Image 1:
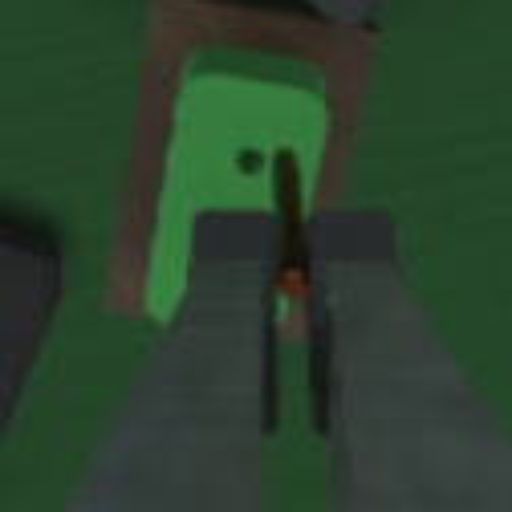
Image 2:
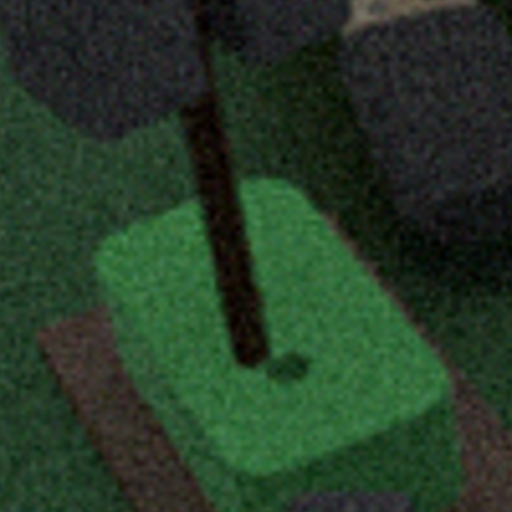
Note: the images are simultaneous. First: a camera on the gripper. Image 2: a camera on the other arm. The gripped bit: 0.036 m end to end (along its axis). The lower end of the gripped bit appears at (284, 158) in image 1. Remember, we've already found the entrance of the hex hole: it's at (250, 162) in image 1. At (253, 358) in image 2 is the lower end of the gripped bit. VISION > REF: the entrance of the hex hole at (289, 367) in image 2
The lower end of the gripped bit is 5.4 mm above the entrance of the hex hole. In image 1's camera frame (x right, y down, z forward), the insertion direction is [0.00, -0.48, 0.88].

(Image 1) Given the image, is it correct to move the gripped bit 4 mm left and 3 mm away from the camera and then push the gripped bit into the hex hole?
No. Tilt the gripped bit's back end 2° away from the camera, pivoting on its tip. Turn it 11° clockwise, as seen from its back end. Then make that move, and push it straight in.

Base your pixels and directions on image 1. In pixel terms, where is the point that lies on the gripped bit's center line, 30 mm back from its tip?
(291, 261)

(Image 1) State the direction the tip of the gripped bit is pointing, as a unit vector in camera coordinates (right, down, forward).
[-0.01, -0.44, 0.90]

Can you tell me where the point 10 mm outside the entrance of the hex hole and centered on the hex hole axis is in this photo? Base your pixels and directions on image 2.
(268, 270)

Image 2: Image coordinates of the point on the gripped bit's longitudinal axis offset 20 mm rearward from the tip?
(210, 154)

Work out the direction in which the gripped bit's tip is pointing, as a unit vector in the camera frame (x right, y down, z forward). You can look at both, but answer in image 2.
[0.07, 0.67, 0.74]

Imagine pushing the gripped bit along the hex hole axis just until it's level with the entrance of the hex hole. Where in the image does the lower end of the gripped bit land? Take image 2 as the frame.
(264, 409)

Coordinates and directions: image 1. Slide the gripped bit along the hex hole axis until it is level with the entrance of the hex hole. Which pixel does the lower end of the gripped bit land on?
(284, 141)
